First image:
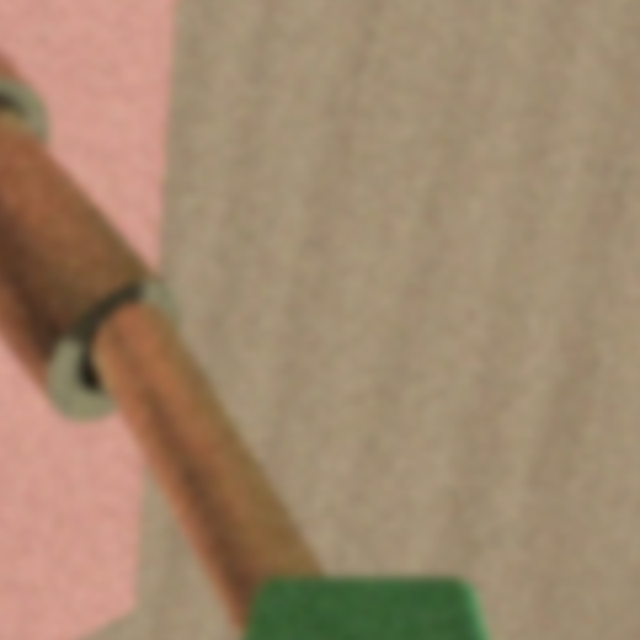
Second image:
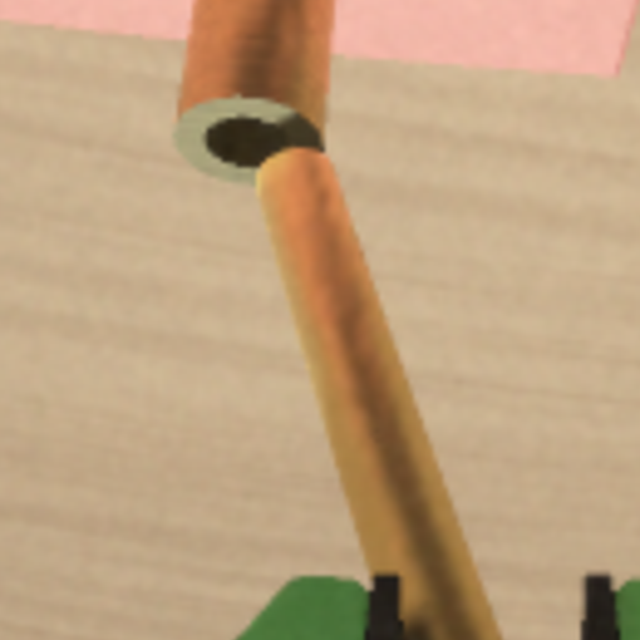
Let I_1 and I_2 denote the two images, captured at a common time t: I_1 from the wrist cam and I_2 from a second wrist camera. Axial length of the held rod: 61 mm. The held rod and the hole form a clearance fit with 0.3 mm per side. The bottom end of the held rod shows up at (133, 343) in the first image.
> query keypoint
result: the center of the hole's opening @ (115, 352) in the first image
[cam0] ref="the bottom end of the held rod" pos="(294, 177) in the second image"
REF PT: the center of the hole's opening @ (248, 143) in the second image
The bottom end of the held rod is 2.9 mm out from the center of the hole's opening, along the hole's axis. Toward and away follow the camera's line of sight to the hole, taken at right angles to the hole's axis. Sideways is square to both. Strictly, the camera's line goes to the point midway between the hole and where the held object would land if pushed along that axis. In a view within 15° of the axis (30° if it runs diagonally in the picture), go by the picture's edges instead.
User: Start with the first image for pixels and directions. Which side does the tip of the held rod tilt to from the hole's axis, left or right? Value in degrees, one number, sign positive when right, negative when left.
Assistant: 5.4

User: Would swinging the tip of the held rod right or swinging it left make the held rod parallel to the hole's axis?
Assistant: left

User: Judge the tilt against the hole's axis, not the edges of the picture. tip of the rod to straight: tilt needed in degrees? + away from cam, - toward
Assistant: -20.7°

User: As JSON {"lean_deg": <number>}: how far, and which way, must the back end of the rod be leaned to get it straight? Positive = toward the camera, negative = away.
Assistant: {"lean_deg": -20.7}

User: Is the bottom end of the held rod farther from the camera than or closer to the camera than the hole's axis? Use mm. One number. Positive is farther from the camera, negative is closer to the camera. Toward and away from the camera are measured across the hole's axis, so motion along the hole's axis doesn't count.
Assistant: -3

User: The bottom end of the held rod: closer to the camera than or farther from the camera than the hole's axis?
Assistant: closer
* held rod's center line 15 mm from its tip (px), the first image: (207, 473)
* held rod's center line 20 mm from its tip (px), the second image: (363, 393)
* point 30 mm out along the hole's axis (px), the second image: (205, 553)
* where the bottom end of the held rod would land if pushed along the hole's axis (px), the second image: (297, 142)
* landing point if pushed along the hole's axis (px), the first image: (109, 314)

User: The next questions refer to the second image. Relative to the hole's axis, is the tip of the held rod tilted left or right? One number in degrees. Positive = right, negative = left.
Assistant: -14.1

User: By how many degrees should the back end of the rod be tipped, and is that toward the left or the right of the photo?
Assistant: 14.1°, toward the left.
